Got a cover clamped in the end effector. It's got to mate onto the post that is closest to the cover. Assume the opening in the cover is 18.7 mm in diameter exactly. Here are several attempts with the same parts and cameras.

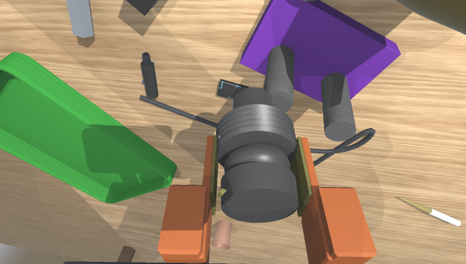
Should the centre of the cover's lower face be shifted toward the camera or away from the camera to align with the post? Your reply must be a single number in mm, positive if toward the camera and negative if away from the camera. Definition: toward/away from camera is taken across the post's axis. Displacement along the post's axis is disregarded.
-0.4

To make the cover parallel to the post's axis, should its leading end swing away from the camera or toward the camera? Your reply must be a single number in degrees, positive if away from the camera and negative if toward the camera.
0

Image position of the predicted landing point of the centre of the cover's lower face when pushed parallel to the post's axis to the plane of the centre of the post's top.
[253, 99]

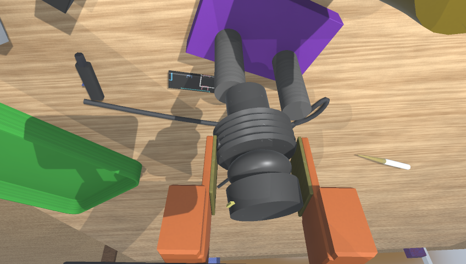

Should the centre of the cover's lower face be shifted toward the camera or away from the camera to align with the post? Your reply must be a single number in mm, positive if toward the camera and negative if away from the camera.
1.1

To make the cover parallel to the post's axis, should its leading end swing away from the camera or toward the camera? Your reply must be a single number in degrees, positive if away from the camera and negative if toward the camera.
5

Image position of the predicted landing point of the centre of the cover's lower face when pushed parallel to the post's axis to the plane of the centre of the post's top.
[245, 93]

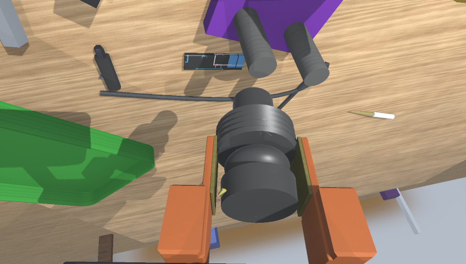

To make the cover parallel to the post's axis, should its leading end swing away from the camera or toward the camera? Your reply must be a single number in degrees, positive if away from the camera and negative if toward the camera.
-14

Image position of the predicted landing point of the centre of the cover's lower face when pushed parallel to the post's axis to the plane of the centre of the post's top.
[243, 72]

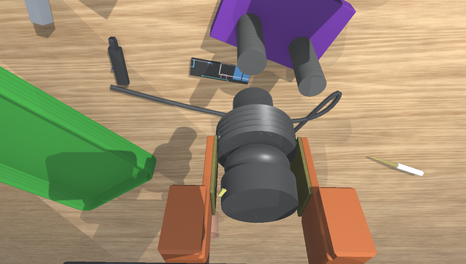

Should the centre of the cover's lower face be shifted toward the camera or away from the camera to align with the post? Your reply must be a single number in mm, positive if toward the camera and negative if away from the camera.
10.1

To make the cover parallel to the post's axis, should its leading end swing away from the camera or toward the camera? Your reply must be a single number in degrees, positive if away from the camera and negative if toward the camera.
0

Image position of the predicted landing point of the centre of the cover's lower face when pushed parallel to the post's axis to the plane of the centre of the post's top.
[250, 77]

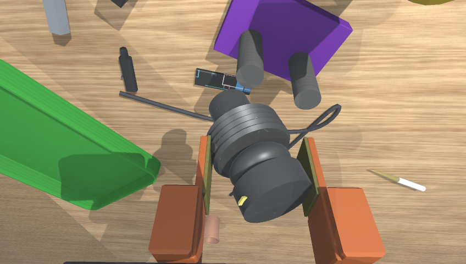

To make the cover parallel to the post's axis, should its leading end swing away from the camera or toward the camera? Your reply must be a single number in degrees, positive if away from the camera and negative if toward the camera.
1

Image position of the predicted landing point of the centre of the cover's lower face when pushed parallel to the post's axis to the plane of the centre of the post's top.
[231, 76]

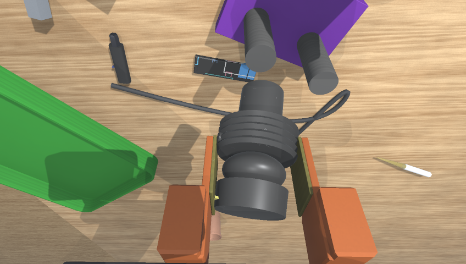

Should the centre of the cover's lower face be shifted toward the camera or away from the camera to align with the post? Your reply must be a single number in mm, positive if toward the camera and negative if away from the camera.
7.3

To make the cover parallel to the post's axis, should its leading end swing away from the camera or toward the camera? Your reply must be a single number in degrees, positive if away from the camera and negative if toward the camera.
14

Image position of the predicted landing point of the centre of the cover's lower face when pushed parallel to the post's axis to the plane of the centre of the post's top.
[260, 70]

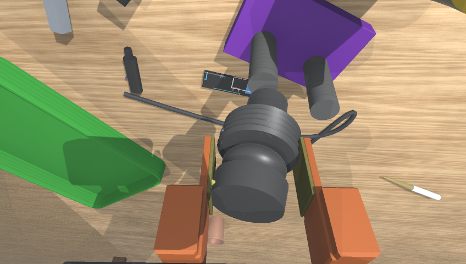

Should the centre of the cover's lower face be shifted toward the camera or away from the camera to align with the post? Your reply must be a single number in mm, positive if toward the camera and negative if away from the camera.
3.9

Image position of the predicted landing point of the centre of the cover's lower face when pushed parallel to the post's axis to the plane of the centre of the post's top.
[267, 90]

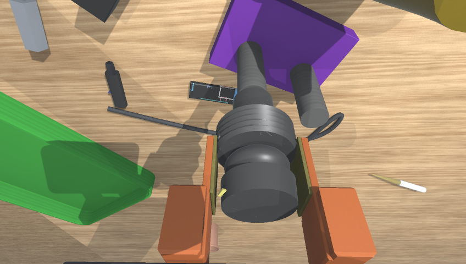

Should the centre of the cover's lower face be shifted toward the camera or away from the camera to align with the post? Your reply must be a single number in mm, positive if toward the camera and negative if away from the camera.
0.0

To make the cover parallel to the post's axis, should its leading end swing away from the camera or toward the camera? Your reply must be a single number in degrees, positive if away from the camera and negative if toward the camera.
0

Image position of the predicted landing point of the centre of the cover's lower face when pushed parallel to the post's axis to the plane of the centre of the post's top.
[252, 97]
